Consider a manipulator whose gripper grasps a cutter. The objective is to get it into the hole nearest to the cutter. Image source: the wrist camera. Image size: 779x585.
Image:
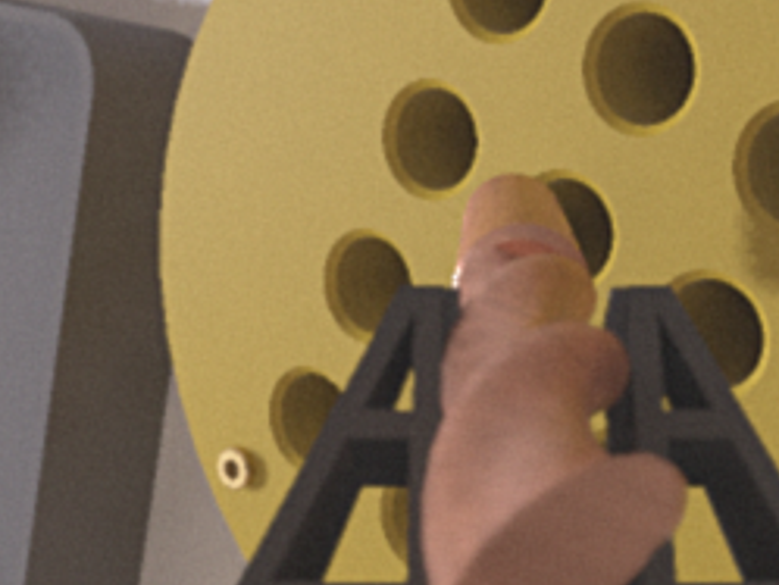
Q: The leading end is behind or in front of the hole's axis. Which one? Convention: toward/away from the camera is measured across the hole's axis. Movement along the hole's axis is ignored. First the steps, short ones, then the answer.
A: Leading end at [512, 220], hole at [562, 233]
Gap along the axis ≈ 14.4 mm
Pushed straight in, it lands at [578, 209]
Its miss has a component of 20.8 px toward the viewer
Scale that way ≈ 6.84 px/mm
Offset = 20.8 / 6.84 = 3.0 mm
So: In front
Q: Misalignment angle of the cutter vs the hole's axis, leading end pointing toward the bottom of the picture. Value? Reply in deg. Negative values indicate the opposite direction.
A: -7
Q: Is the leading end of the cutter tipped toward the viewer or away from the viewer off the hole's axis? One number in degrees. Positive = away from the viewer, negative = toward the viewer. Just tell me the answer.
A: 34
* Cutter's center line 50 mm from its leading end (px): [521, 283]
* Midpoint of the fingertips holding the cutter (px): [533, 304]
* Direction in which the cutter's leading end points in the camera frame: [0.00, -0.14, 0.99]
